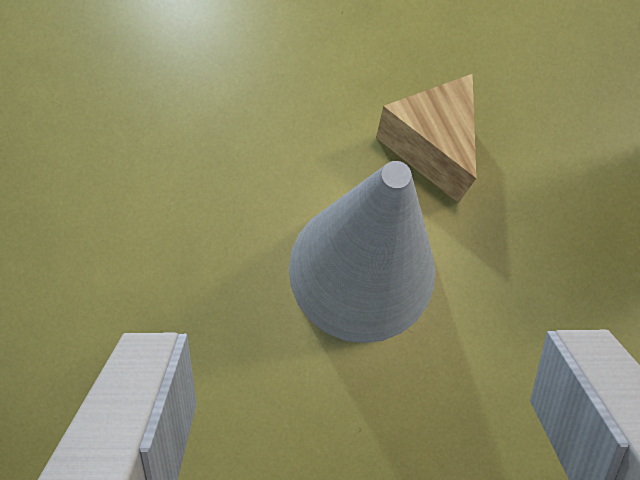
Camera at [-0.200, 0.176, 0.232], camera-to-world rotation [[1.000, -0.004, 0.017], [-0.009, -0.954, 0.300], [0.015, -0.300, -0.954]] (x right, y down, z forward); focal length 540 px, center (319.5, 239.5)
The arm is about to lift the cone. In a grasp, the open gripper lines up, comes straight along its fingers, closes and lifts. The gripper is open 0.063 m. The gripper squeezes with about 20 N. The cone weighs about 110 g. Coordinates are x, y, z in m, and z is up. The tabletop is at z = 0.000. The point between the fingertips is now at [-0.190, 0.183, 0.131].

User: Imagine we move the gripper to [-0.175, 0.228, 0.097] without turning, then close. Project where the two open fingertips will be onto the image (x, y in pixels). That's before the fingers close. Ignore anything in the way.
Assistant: [282, 206] and [517, 206]

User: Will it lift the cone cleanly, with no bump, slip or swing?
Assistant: No
